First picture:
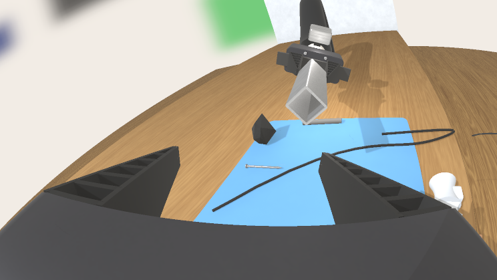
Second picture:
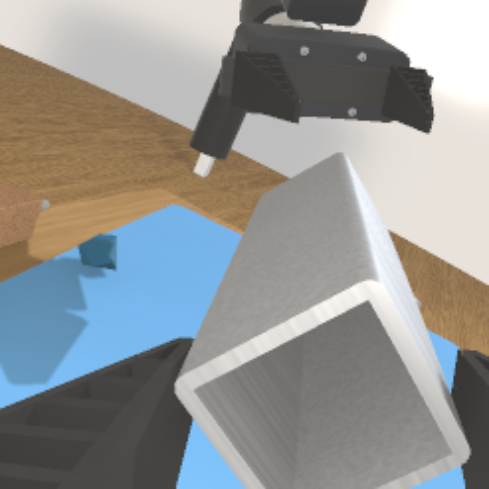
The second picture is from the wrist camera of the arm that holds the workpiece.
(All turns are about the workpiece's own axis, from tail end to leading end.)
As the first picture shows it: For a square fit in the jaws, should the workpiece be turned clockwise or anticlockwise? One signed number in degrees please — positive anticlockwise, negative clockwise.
32
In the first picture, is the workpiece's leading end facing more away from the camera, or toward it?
Toward
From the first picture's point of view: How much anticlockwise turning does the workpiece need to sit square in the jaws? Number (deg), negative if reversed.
32
